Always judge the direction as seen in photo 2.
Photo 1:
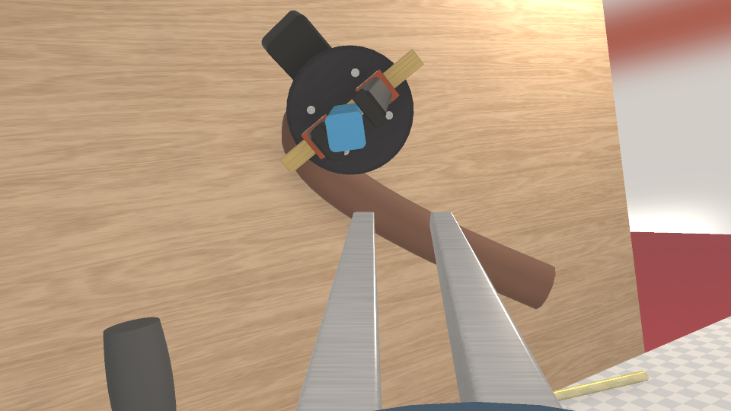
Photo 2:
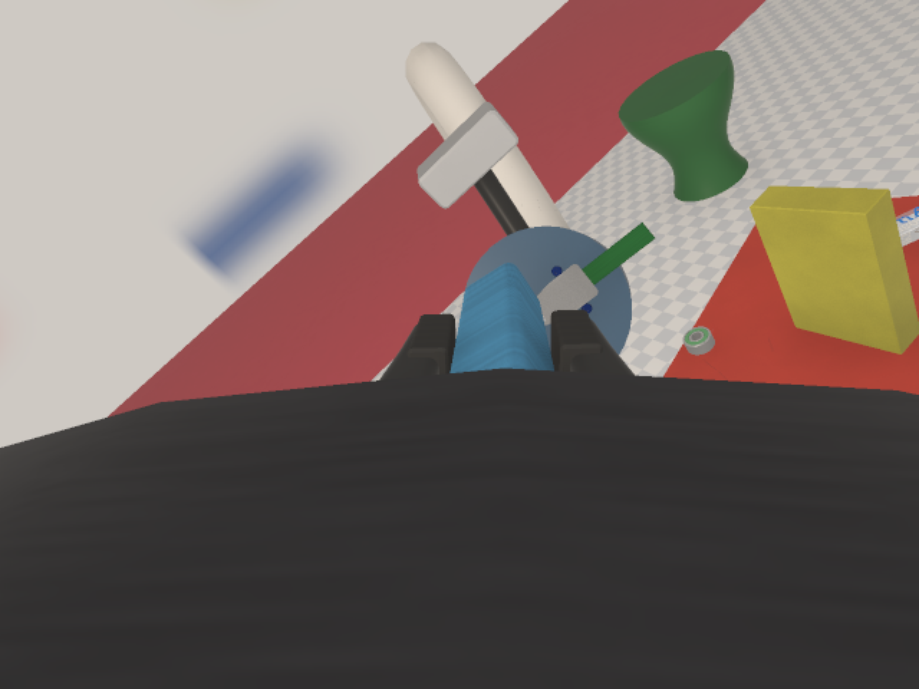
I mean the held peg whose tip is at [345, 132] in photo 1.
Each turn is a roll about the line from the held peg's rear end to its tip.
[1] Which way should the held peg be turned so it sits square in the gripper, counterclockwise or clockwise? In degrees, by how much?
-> clockwise, 31°
